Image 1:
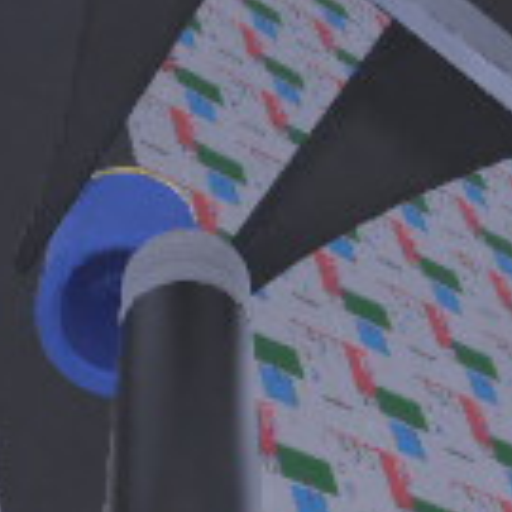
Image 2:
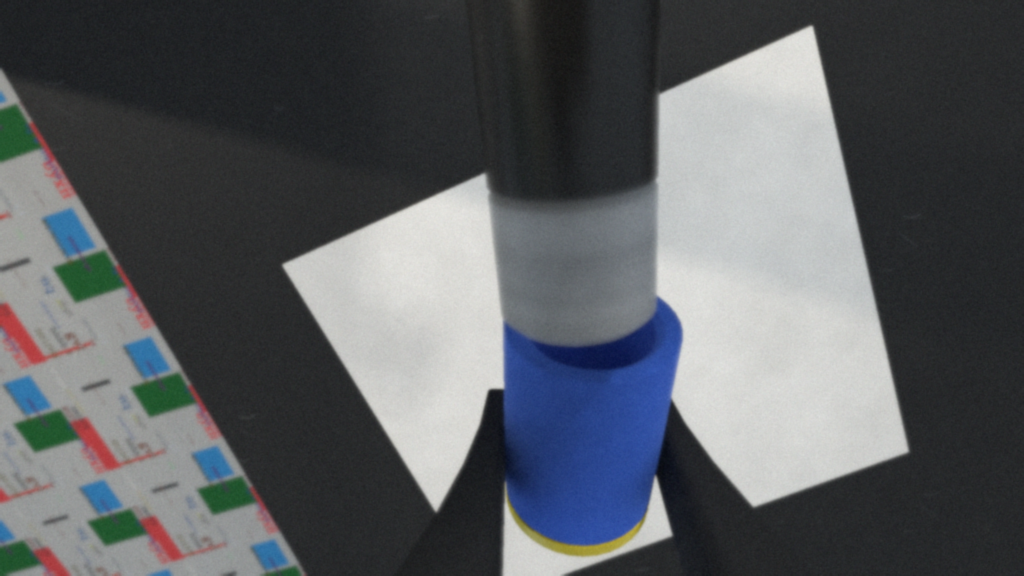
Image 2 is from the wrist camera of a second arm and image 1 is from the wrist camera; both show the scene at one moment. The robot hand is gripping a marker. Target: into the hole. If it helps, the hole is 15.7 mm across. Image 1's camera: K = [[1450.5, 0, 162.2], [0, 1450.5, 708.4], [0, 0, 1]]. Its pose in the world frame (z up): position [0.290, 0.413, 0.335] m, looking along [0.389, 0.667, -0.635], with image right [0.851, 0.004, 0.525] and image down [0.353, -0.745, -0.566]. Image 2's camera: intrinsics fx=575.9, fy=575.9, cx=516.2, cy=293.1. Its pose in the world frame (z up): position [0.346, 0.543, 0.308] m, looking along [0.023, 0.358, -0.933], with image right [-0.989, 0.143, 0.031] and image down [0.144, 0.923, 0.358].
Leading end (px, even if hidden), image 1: (186, 285)
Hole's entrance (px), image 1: (120, 315)
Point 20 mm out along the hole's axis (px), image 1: (116, 371)
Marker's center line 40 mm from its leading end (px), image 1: (184, 479)
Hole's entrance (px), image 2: (591, 322)
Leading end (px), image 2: (577, 312)
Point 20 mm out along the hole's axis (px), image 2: (606, 164)
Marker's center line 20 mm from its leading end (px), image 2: (567, 101)
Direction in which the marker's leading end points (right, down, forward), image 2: [0.09, 0.91, 0.41]
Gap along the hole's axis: 8.5 mm
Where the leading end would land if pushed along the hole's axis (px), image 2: (573, 377)
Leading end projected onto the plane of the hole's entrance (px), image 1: (185, 264)

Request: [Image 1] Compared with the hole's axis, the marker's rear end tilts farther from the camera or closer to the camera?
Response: Farther

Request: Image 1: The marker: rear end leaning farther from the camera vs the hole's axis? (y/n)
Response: Yes

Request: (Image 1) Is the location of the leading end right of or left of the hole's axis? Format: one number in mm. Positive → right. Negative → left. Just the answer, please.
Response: 8.0

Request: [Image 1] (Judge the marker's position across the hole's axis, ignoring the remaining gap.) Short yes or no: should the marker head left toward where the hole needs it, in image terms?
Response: Yes

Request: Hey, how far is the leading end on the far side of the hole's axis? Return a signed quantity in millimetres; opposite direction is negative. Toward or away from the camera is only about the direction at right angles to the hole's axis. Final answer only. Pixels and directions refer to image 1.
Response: -6.6

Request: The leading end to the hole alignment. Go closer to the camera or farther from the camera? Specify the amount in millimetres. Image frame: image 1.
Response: Farther, 6.6 mm

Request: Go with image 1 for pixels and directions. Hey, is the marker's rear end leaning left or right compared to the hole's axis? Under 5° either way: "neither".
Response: neither

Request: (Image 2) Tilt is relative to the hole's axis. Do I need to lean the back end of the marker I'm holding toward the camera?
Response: Yes.

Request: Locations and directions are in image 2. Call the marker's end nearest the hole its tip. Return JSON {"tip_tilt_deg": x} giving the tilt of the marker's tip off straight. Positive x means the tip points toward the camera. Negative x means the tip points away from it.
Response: {"tip_tilt_deg": 8.5}

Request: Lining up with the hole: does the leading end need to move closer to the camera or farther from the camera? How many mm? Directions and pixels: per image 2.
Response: Farther, 10.2 mm
